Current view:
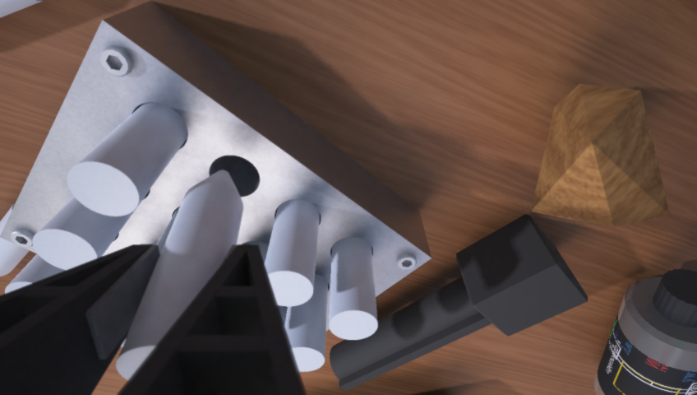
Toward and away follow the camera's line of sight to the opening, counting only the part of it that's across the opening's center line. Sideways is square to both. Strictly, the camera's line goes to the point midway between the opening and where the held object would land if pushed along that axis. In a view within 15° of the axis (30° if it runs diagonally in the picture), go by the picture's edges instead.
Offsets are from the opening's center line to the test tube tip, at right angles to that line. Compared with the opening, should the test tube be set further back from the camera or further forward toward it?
Further back
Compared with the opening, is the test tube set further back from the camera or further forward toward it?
Further forward
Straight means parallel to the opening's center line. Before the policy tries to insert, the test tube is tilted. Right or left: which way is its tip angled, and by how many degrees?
Left, 5 degrees
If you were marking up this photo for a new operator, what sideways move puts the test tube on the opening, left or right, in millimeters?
Right, 2.6 mm
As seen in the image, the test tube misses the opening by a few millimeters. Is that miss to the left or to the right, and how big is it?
To the left, 2.6 mm
